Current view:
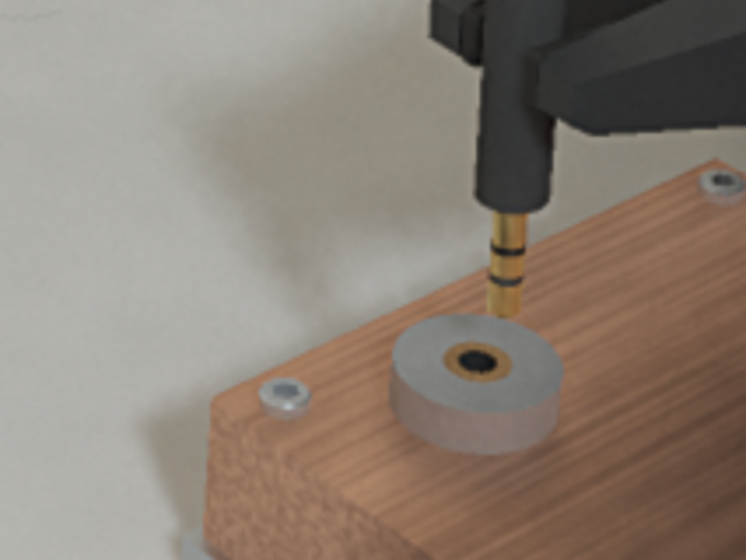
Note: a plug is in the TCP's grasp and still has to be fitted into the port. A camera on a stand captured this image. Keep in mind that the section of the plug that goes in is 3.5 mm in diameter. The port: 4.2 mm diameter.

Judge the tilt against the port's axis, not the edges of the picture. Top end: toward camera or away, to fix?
toward
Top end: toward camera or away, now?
away
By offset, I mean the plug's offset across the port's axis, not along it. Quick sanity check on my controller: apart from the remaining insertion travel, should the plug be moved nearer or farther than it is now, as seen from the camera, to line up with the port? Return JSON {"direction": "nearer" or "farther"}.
{"direction": "farther"}
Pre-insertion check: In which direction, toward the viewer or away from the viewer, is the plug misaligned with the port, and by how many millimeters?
Toward the viewer, 2.5 mm
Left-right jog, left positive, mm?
2.0 mm
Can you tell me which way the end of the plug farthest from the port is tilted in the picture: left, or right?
Left
